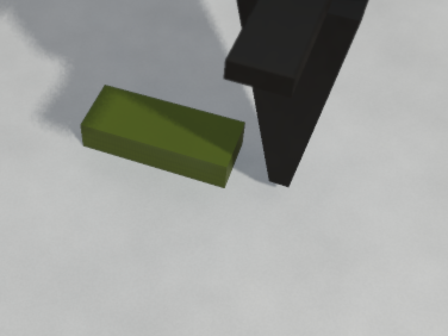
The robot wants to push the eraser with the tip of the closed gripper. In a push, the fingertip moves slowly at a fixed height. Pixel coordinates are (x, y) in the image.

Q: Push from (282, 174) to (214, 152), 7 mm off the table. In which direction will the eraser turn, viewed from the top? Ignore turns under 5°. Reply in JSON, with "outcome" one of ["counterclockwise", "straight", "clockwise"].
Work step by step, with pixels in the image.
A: In the image, it goes mostly left.
The center of mass is at (162, 134).
The push's line passes through the center of mass.
Pushing left, through the center of mass, slides it with almost no turn.
Answer: {"outcome": "straight"}
